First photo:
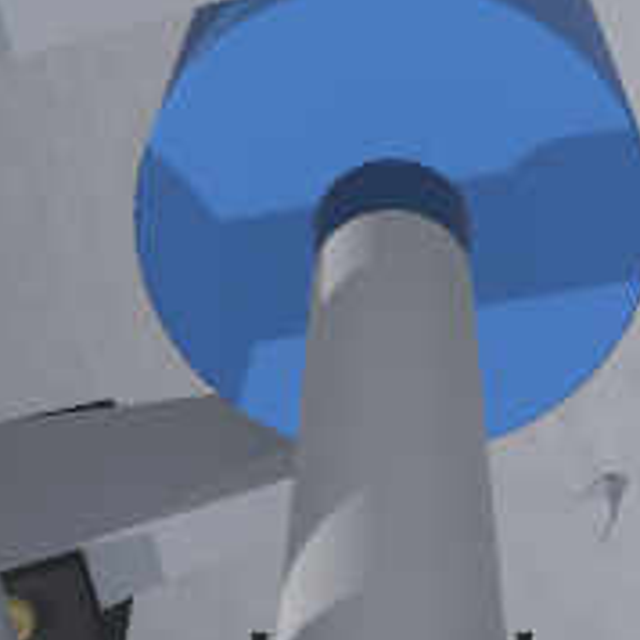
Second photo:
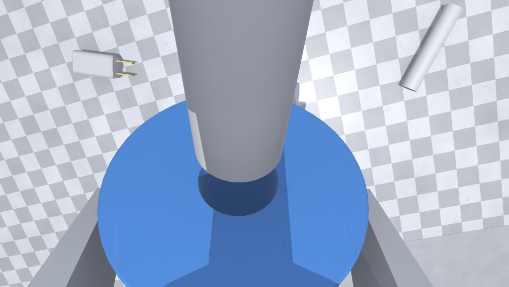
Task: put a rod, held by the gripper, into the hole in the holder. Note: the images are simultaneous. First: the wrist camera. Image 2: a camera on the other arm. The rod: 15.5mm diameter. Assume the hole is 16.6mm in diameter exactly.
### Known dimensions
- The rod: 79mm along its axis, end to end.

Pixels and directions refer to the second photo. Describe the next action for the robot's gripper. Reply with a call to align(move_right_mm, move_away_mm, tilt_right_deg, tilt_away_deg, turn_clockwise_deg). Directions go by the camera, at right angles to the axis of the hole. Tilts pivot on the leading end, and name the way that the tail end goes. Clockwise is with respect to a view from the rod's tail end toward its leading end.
align(0.0, 0.0, 0, 0, 0)

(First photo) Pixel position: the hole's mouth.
(392, 232)

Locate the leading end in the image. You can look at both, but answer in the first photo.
(392, 283)

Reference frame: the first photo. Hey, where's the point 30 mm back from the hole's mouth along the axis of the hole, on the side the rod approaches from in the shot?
(392, 386)

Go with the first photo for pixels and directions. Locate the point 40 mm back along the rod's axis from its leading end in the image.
(392, 535)

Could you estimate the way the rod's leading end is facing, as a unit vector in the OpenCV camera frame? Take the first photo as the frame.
[0.00, -0.29, 0.96]

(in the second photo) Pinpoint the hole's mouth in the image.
(238, 178)

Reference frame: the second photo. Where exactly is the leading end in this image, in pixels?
(239, 144)

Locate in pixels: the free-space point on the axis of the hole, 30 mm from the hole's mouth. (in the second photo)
(240, 50)

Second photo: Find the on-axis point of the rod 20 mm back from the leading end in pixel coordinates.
(240, 42)

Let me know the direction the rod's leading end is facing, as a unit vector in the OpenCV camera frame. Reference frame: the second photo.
[-0.05, 0.62, 0.78]

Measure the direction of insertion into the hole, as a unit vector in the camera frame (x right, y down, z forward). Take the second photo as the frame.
[-0.05, 0.62, 0.78]

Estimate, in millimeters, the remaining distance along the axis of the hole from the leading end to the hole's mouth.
11.1 mm

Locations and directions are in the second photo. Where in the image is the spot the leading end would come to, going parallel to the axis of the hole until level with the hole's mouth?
(238, 178)

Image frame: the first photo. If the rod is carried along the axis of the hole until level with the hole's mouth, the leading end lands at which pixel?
(392, 232)
